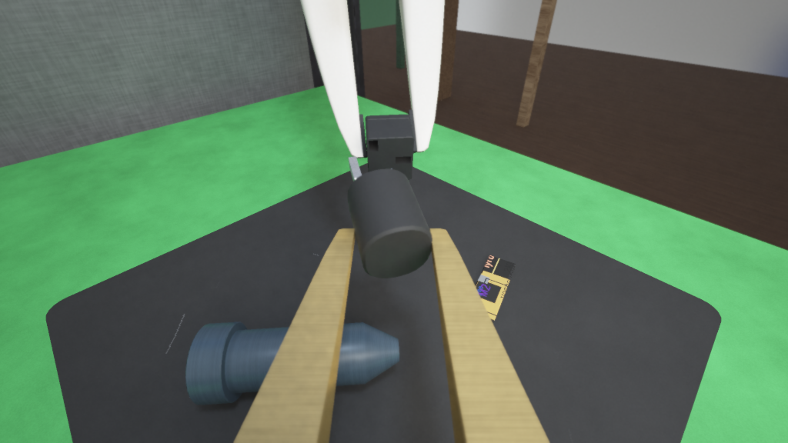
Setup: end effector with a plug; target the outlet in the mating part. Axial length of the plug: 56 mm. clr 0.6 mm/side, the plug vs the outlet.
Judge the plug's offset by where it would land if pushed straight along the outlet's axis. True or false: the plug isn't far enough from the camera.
True

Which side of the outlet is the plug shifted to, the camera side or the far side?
The camera side, 4.1 mm.

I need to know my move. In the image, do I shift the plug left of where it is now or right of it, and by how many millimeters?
Right of it, 11.4 mm

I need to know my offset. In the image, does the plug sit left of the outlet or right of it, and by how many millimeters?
Left of it, 11.4 mm

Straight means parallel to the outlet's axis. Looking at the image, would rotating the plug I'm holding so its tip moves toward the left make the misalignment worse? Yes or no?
Yes
